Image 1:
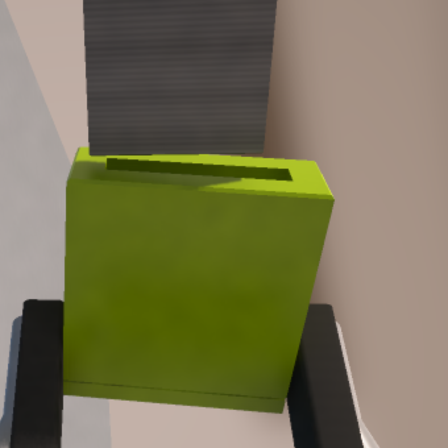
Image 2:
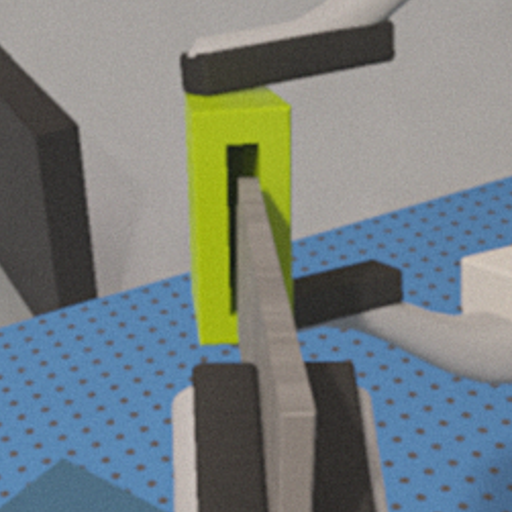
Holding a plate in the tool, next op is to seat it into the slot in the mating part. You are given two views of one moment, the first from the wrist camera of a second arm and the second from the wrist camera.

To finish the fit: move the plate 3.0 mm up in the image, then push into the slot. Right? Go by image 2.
No. Tilt the plate's back end 5° up in the image, pivoting on its leading end. Then make that move, and guide it straight in.
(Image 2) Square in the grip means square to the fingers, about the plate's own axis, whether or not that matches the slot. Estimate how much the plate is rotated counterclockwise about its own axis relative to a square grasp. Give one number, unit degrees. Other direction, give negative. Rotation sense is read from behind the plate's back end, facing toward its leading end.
1
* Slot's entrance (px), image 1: (197, 169)
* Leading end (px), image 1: (174, 152)
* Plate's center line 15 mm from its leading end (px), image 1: (178, 19)
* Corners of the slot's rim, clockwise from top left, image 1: (106, 157), (288, 168), (293, 181), (104, 169)
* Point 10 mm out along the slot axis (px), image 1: (207, 86)
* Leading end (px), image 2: (247, 257)
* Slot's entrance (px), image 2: (244, 231)
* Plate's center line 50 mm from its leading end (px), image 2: (273, 415)
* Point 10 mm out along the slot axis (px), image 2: (250, 247)
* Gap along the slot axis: 2.0 mm
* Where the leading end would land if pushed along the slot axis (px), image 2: (246, 253)
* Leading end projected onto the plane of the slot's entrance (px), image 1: (173, 168)
